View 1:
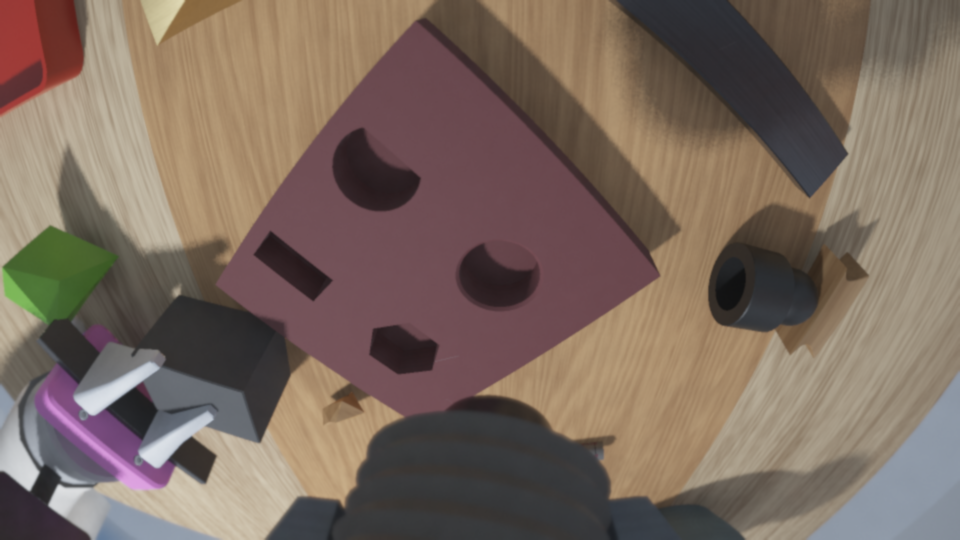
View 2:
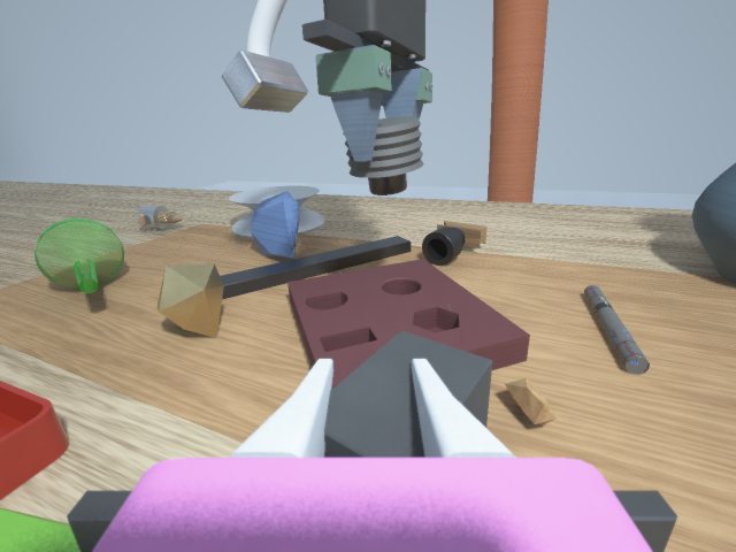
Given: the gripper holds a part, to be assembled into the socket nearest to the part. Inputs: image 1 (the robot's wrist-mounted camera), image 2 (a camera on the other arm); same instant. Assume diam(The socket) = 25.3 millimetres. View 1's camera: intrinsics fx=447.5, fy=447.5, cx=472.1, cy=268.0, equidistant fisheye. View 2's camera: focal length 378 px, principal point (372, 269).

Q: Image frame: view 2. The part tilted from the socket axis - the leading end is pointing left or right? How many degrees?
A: right, 5 degrees
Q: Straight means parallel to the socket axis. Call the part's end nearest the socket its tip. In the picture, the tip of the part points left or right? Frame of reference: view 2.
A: right
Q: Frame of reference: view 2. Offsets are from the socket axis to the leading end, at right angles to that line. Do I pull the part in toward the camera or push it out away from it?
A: Pull it in toward the camera, 3.4 mm.
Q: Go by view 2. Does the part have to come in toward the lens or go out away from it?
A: in
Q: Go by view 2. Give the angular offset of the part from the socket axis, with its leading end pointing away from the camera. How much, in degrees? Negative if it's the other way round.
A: 5
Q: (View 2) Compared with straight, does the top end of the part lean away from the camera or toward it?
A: toward
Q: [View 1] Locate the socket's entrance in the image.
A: (499, 277)
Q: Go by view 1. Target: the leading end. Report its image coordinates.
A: (496, 431)
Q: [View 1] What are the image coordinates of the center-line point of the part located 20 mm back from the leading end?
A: (478, 521)
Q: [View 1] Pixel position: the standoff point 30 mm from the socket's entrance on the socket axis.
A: (497, 345)
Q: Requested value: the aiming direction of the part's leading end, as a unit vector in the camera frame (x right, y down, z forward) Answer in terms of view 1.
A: [0.18, -0.53, 0.83]
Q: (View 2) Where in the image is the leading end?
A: (388, 189)
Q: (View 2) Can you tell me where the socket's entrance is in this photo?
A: (401, 285)
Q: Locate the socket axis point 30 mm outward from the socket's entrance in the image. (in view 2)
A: (400, 241)
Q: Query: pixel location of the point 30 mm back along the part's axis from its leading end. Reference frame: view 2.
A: (382, 137)
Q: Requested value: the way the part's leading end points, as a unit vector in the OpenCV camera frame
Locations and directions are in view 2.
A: [0.13, 0.88, 0.46]
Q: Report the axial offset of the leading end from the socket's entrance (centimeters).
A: 6.18 cm
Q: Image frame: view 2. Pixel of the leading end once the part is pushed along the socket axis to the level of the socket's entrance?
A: (391, 283)
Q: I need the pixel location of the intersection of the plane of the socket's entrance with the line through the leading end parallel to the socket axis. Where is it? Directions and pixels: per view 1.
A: (502, 257)
